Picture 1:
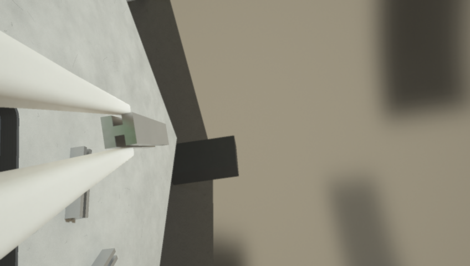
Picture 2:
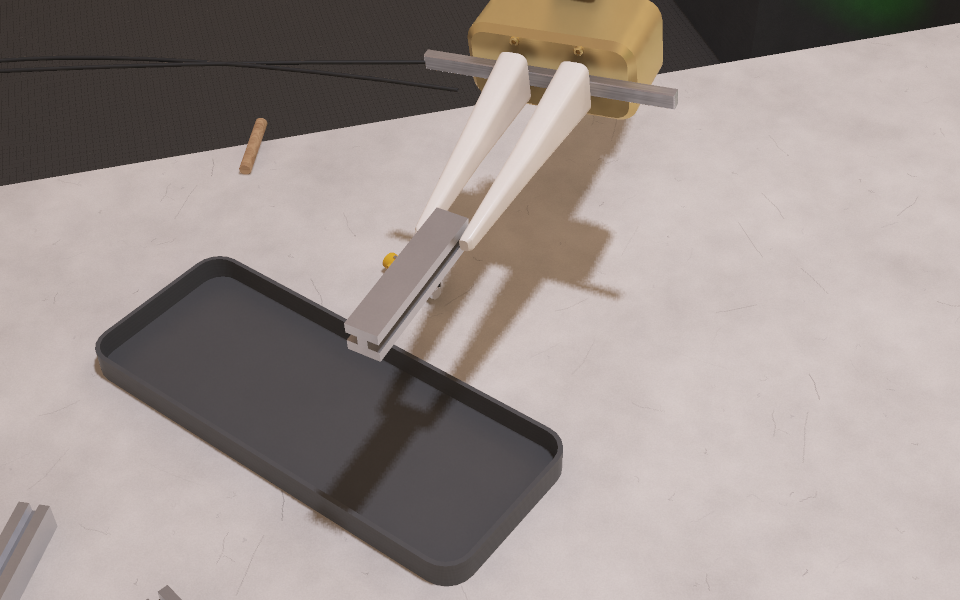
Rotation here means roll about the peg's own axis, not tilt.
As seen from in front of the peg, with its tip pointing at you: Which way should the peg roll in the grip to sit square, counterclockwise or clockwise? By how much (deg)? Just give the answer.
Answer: Counterclockwise, 6°
